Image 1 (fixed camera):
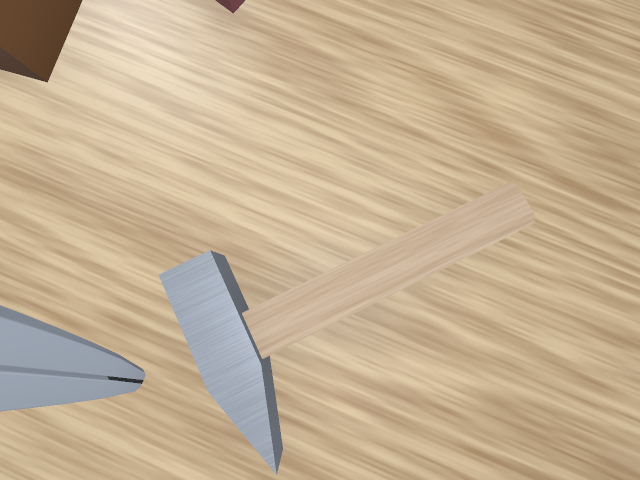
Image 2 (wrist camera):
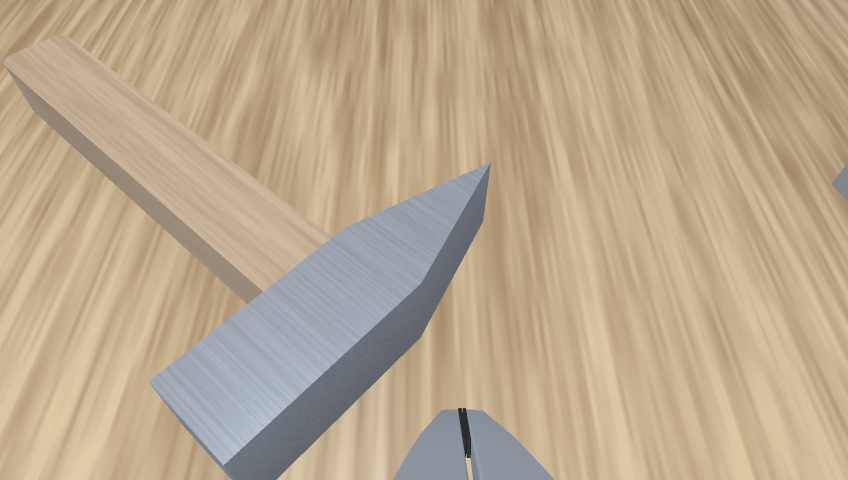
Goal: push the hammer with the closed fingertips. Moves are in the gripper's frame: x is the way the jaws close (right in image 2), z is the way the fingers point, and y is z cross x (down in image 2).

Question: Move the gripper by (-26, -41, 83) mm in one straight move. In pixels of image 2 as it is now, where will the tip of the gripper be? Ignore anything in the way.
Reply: (381, 215)

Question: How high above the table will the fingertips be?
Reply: -2 mm

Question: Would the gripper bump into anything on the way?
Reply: Yes

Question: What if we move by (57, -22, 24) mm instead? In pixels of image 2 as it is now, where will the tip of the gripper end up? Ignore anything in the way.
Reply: (662, 308)

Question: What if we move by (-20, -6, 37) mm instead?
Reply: (389, 344)

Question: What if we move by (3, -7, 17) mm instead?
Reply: (471, 364)

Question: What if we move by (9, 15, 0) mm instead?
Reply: (494, 475)

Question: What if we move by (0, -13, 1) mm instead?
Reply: (462, 364)
